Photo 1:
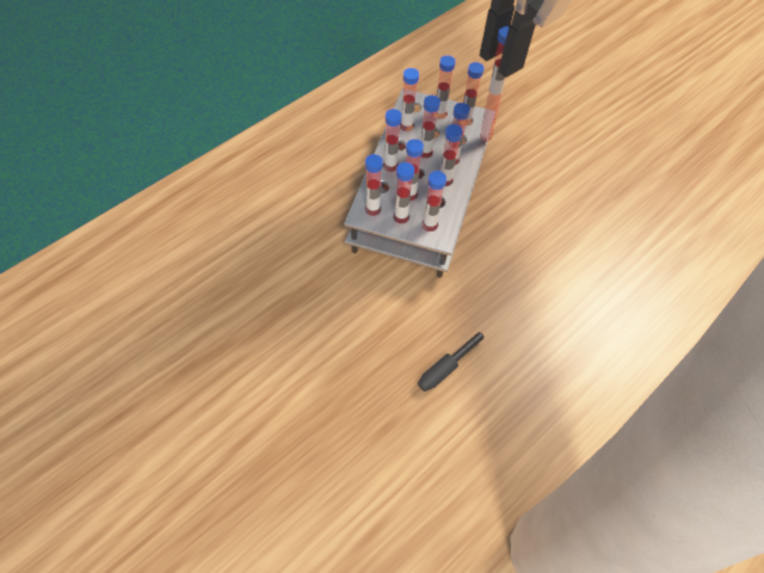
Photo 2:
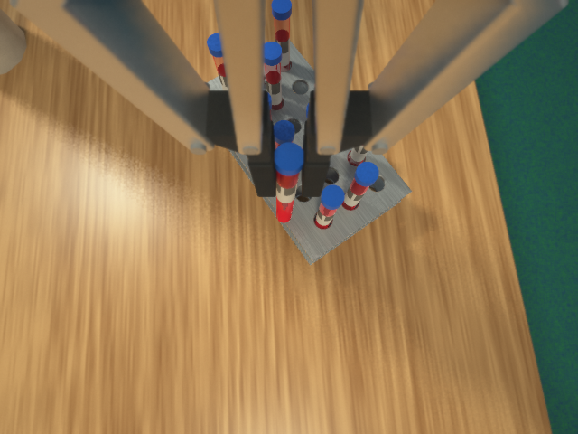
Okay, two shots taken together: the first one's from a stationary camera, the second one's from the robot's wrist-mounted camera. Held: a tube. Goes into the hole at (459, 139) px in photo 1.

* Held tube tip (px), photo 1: (485, 137)
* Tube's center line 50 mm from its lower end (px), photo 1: (496, 86)
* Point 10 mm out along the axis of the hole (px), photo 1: (461, 130)
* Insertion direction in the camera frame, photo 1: [-0.03, 0.48, 0.87]
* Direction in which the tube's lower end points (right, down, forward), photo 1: [0.00, 0.51, 0.86]
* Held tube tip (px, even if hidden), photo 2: (283, 215)
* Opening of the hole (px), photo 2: (303, 193)
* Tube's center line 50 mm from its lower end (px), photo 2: (286, 192)
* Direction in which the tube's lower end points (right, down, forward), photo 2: [-0.04, 0.23, 0.97]
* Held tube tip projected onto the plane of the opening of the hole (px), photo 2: (283, 216)
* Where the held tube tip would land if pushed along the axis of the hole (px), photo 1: (485, 140)
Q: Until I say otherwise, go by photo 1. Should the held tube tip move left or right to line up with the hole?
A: Left
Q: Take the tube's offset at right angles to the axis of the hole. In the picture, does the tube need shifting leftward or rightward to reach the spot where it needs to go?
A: It needs shifting leftward.
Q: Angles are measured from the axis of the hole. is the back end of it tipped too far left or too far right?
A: left
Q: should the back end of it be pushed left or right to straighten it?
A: right
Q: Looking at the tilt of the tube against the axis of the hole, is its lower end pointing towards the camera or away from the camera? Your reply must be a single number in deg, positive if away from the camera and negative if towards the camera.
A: -1.3
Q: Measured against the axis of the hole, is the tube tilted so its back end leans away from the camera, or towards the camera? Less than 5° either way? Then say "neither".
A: neither
